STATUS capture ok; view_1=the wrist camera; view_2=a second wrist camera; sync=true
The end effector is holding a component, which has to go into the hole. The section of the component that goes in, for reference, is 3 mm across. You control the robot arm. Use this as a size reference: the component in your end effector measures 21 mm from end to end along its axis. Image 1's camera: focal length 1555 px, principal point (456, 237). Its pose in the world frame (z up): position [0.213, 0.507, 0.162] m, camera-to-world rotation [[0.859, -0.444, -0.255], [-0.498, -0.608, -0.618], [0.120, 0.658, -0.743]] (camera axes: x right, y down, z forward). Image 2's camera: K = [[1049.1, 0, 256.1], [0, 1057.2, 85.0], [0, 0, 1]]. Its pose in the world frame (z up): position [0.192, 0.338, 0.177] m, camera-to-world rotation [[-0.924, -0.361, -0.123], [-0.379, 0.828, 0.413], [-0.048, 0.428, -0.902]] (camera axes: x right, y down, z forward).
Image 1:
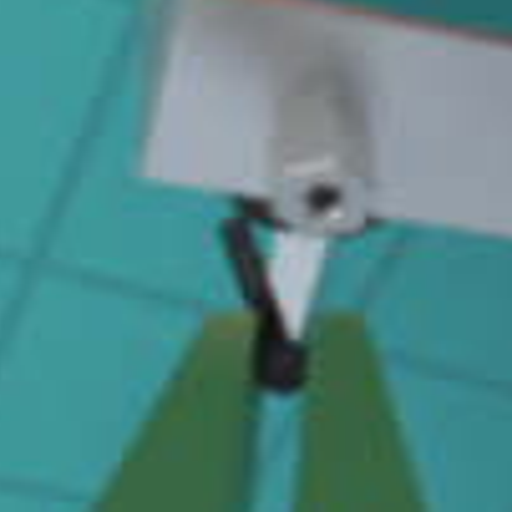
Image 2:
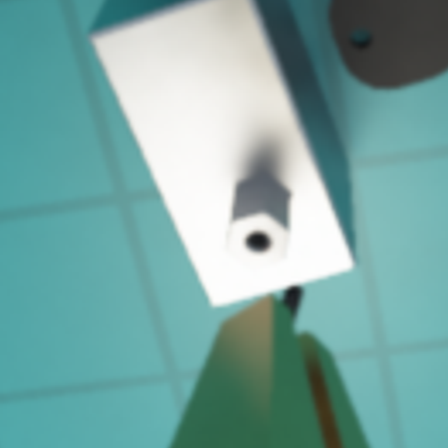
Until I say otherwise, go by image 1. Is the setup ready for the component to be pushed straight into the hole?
No. Tilt the component's tail end 13° left, pivoting on its tip. Move the component 9 mm right and 1 mm towards the camera. Then push it straight in.
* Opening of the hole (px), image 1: (324, 202)
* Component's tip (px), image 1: (232, 226)
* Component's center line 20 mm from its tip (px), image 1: (287, 370)
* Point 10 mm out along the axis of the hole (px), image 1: (330, 271)
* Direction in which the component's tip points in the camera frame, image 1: [-0.34, -0.63, 0.70]
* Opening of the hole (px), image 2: (257, 242)
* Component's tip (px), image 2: (294, 291)
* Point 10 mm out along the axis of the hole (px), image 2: (254, 282)
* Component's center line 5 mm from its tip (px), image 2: (289, 306)
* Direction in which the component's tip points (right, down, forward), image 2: [0.18, -0.25, 0.95]
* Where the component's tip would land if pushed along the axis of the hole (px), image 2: (294, 282)
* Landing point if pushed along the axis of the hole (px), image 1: (232, 211)
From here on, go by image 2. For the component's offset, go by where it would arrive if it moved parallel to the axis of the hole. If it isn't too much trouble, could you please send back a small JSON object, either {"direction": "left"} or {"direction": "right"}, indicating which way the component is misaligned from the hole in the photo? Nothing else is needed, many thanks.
{"direction": "right"}
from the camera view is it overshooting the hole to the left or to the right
to the right
